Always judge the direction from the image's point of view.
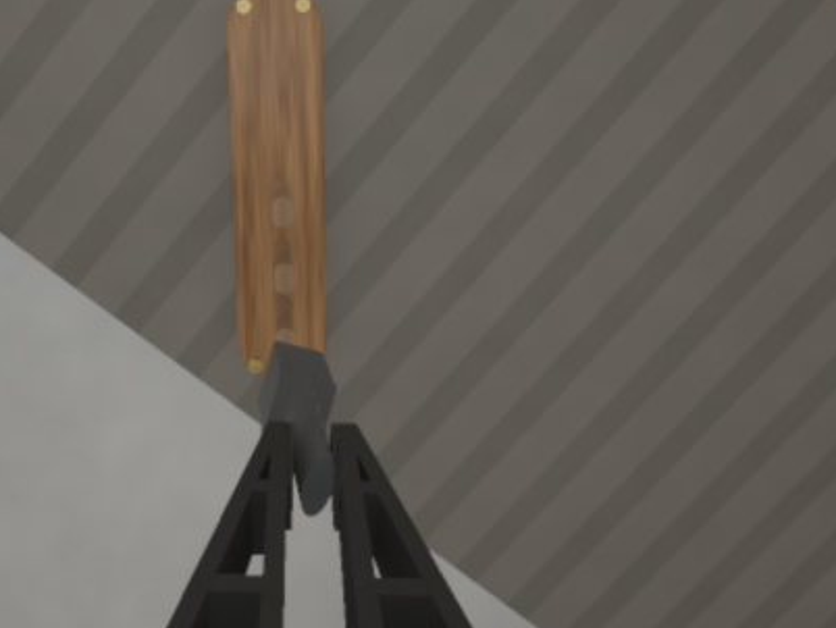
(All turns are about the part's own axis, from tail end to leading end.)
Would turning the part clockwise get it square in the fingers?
No
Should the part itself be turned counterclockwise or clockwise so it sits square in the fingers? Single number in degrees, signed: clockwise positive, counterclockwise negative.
-15
